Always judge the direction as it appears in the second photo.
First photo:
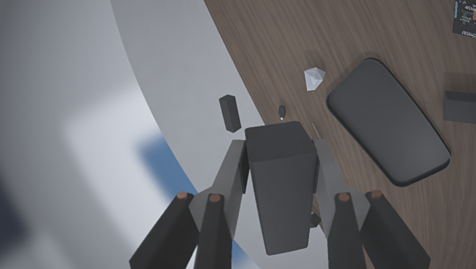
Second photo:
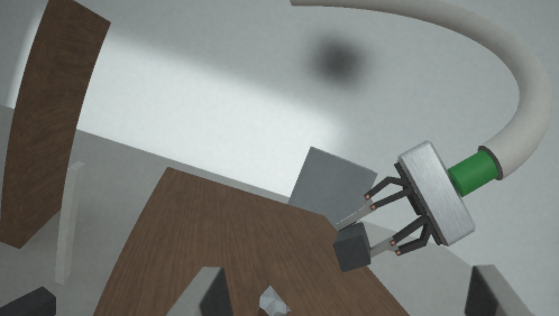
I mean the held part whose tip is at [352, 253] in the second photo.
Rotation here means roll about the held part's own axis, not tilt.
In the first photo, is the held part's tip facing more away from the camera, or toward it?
away
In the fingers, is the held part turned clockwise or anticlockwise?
clockwise
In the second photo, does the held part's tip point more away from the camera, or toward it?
toward
